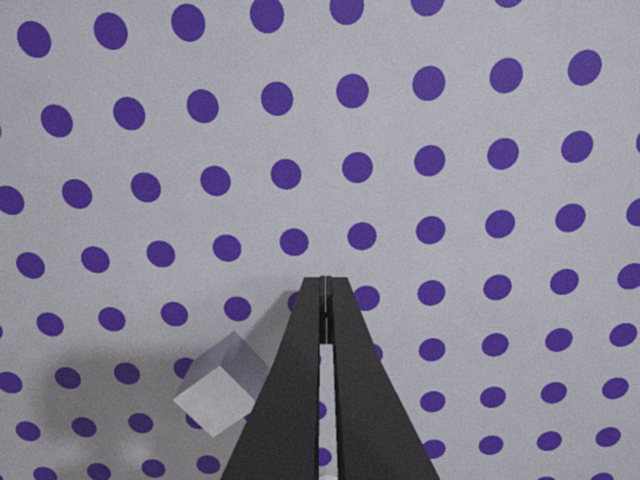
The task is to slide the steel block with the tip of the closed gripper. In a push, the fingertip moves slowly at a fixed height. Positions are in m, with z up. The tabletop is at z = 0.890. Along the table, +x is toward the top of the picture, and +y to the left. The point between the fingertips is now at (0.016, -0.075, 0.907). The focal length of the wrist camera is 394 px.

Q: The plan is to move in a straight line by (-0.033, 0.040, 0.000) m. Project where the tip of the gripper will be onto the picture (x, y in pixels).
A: (216, 380)

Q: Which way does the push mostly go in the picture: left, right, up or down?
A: left

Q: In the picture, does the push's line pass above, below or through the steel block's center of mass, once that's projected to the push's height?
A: Above it

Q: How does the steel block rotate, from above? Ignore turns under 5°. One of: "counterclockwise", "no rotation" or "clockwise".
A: counterclockwise

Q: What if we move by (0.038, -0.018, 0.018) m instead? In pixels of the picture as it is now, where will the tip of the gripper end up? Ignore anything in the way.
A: (391, 199)

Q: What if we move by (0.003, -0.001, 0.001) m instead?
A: (329, 292)

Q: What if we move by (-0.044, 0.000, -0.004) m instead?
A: (325, 398)
